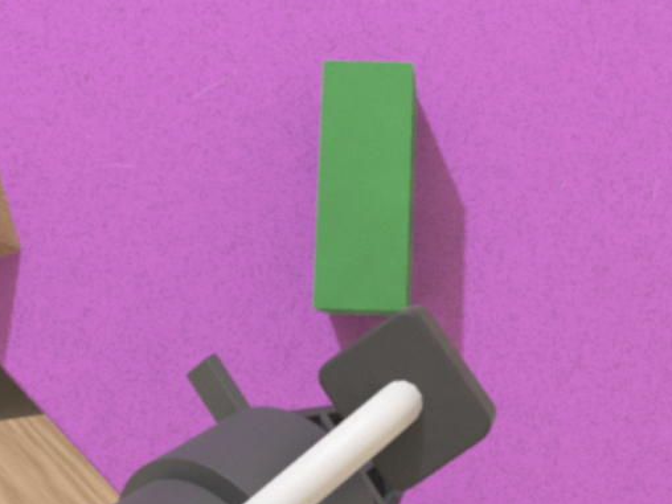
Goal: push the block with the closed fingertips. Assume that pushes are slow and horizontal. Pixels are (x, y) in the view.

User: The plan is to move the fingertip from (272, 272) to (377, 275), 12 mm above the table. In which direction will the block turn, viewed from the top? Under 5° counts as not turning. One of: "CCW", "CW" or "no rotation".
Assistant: CCW
